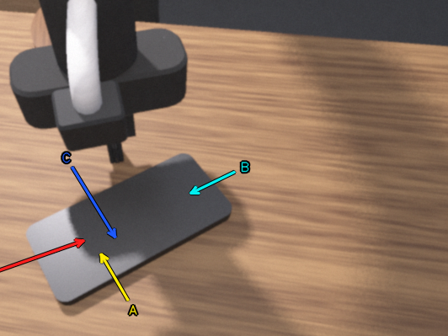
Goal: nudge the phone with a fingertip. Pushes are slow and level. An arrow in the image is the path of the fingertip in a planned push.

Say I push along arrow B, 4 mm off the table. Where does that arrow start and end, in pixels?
From [234, 172] to [191, 193]

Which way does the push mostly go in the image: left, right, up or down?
left

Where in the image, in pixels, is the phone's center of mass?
[130, 222]

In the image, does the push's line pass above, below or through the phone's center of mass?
Through it

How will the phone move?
It slides along with almost no turn.
